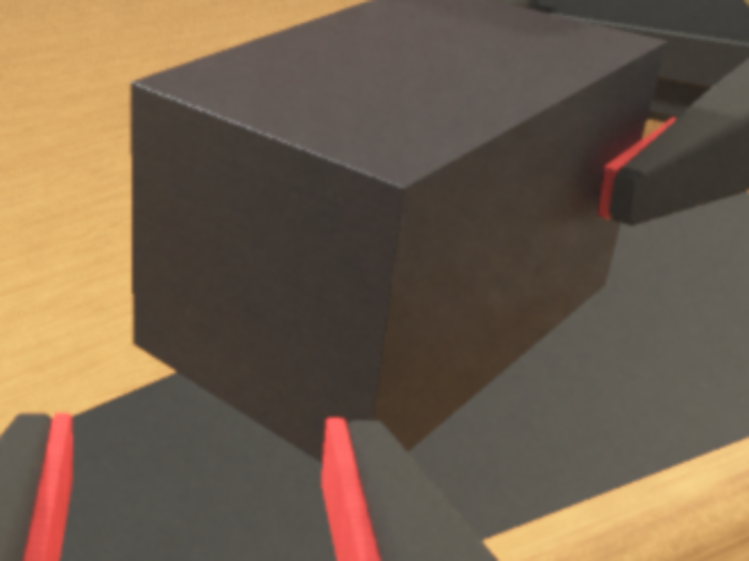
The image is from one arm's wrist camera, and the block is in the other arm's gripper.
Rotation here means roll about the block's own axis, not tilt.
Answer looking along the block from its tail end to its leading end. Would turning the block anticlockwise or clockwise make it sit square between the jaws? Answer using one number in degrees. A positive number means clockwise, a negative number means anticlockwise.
4

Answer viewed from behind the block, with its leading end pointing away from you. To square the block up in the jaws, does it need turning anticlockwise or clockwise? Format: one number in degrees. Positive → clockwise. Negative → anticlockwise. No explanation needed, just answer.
4

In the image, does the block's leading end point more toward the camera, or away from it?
Toward
